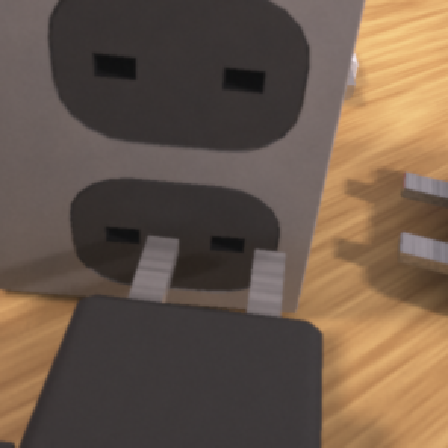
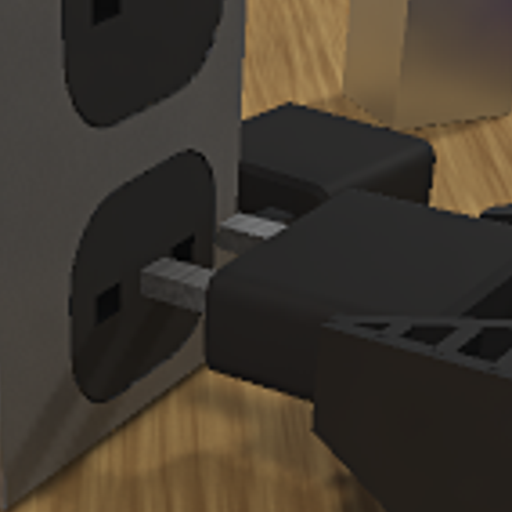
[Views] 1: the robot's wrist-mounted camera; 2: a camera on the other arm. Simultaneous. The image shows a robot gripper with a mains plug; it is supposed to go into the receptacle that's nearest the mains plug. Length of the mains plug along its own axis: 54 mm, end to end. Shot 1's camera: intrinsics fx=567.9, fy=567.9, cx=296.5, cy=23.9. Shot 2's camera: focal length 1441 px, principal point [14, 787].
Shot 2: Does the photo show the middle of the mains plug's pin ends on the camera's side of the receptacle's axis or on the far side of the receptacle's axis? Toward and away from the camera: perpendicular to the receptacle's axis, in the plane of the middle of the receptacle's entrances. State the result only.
far side

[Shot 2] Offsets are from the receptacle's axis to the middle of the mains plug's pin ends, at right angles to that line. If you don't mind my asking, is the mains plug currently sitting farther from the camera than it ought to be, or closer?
farther

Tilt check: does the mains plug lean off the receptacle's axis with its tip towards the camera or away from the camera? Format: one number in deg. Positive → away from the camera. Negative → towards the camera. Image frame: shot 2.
+2.4

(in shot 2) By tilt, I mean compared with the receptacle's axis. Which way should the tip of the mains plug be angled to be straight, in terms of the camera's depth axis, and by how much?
Toward the camera, 2.4°
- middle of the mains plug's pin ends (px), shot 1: [216, 248]
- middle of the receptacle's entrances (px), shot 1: [175, 239]
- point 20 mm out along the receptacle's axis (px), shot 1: [154, 333]
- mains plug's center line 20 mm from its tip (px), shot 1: [197, 345]
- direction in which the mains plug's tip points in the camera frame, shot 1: [0.05, -0.52, 0.85]
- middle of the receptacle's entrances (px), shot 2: [146, 278]
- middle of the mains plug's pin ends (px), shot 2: [188, 252]
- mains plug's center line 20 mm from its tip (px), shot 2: [291, 279]
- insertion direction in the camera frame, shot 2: [-0.79, -0.38, 0.48]
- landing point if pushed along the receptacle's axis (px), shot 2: [176, 249]
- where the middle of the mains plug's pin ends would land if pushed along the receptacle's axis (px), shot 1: [218, 238]
